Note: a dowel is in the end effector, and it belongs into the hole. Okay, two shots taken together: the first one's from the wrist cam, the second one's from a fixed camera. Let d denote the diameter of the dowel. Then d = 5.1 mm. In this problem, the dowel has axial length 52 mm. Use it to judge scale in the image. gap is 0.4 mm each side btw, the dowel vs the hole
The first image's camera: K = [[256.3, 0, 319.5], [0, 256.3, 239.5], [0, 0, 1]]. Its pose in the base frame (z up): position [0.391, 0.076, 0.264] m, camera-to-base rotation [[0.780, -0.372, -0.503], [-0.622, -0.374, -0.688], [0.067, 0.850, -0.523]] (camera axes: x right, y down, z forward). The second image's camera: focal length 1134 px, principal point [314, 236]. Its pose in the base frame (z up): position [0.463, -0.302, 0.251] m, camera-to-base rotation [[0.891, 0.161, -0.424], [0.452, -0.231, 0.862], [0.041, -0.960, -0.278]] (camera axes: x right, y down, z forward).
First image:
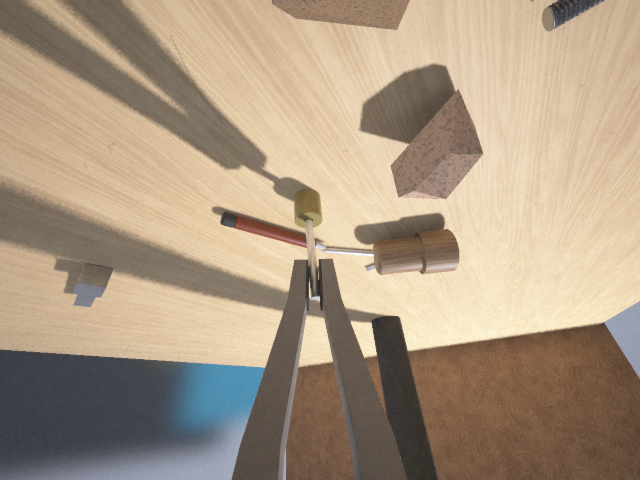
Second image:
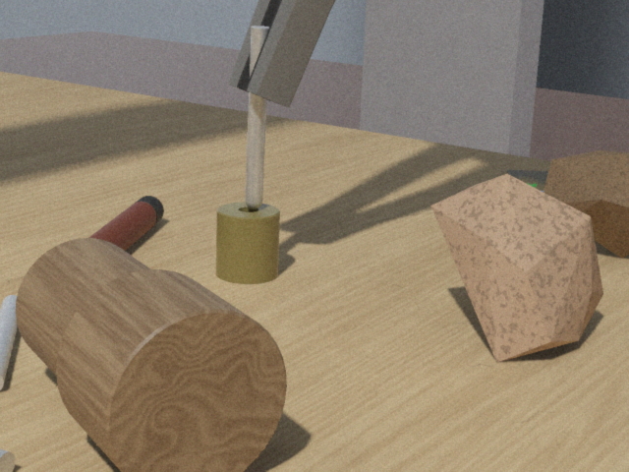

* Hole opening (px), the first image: [308, 221]
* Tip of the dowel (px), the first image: [308, 219]
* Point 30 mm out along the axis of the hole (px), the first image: [310, 262]
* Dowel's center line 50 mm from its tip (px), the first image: [315, 294]
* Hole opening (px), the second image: [248, 209]
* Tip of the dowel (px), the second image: [253, 208]
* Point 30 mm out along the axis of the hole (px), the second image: [251, 105]
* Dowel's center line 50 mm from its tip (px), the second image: [260, 33]
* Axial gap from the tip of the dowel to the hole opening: 0.2 mm
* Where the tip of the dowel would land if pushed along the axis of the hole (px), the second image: [253, 209]
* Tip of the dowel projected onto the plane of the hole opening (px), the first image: [308, 219]
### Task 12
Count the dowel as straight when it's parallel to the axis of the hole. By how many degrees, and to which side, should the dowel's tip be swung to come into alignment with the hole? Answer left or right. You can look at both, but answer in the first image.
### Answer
2 degrees, right
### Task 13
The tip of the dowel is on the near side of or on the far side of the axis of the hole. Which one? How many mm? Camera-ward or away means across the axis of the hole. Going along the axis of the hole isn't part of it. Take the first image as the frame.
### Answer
Near side, 1.5 mm
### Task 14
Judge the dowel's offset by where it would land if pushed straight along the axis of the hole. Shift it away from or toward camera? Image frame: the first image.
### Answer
Away
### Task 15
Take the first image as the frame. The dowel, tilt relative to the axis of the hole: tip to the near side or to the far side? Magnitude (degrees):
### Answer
0°
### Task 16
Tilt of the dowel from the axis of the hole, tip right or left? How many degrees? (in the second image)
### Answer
Left, 1°
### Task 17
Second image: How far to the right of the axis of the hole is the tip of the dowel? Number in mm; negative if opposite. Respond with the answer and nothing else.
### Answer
+1.4
